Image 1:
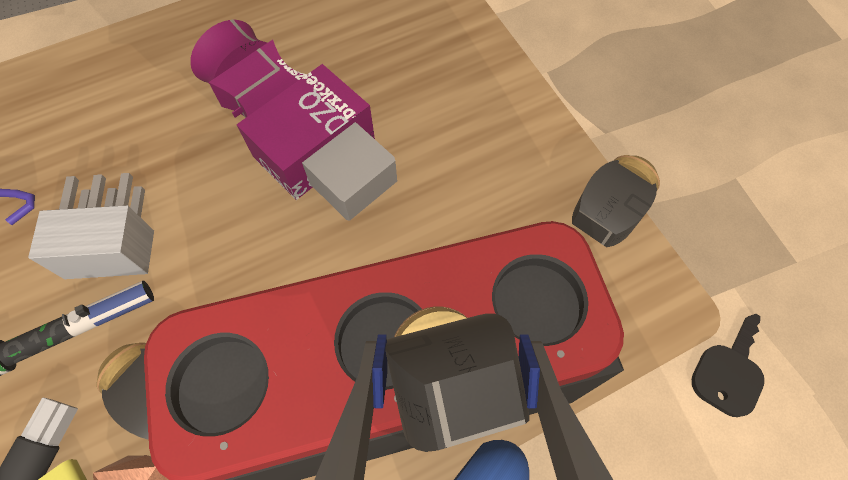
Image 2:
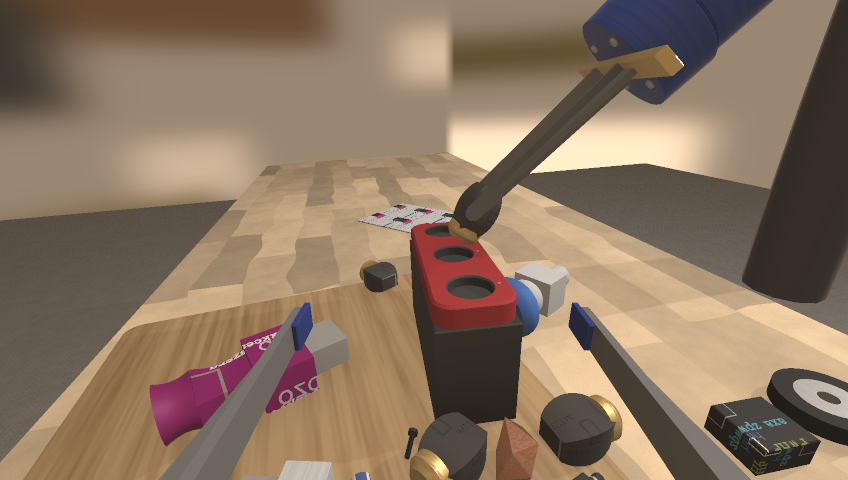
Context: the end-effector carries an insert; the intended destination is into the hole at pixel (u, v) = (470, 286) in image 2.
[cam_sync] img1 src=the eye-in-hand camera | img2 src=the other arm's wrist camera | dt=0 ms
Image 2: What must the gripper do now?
Swing the insert's back end 30° to the left and 13° toward the viewer, pivoting on its tip. Shift the insert 7 mm to the right and 58 mm toward the viewer. Then push it straight in.
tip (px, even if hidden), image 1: [432, 347]
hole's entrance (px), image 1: [217, 382]
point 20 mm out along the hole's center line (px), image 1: [188, 367]
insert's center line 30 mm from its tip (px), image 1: [462, 386]
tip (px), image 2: [459, 238]
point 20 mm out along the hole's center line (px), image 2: [470, 253]
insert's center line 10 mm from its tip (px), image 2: [466, 226]
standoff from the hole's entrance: 6 mm
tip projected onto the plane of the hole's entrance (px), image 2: [459, 245]
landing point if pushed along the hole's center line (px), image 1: [432, 352]
